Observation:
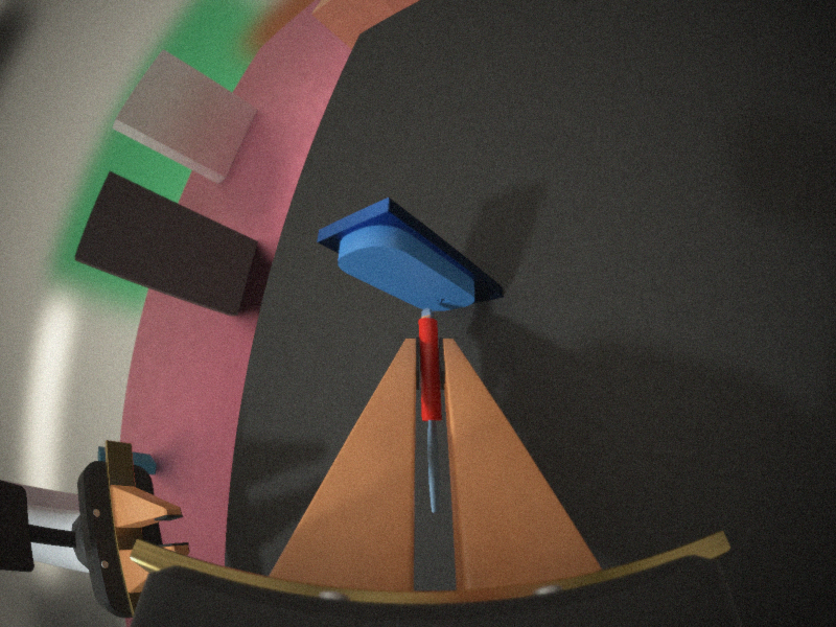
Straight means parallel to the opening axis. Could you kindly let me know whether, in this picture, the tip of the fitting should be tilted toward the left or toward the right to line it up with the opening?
The tip should be tilted toward the right.

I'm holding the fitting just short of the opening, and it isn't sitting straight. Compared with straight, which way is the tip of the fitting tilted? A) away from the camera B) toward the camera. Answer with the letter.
A

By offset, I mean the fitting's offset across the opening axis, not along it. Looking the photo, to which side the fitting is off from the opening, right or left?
Left

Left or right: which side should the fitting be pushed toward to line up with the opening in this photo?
right
